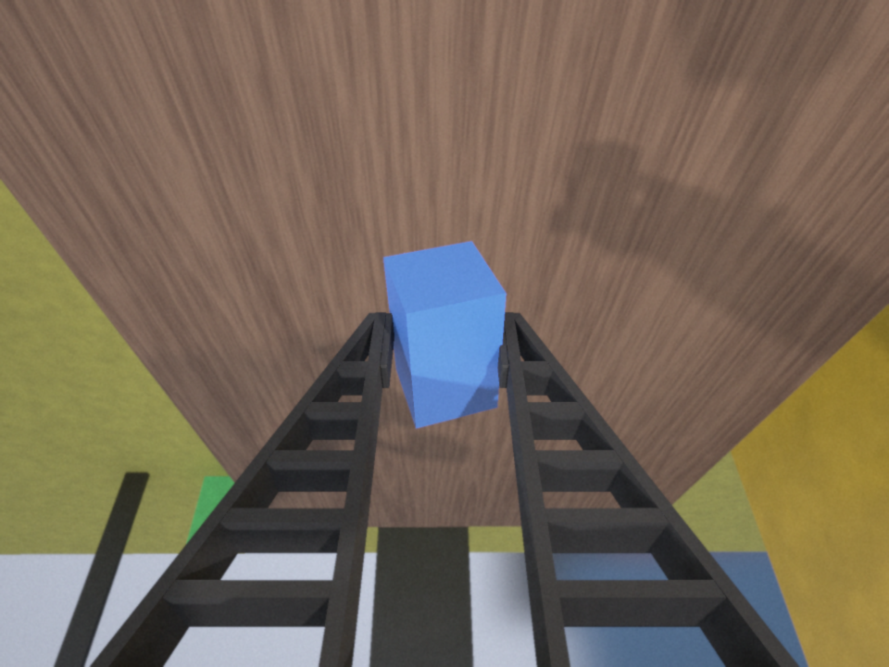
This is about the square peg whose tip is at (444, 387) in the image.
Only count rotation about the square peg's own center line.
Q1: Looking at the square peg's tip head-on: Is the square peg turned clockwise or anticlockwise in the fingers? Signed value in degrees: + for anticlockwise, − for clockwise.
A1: -17
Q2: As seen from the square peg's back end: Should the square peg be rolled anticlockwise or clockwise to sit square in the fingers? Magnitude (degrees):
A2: 17° clockwise
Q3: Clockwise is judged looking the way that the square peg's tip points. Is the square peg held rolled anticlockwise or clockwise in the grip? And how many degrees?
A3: 17° anticlockwise
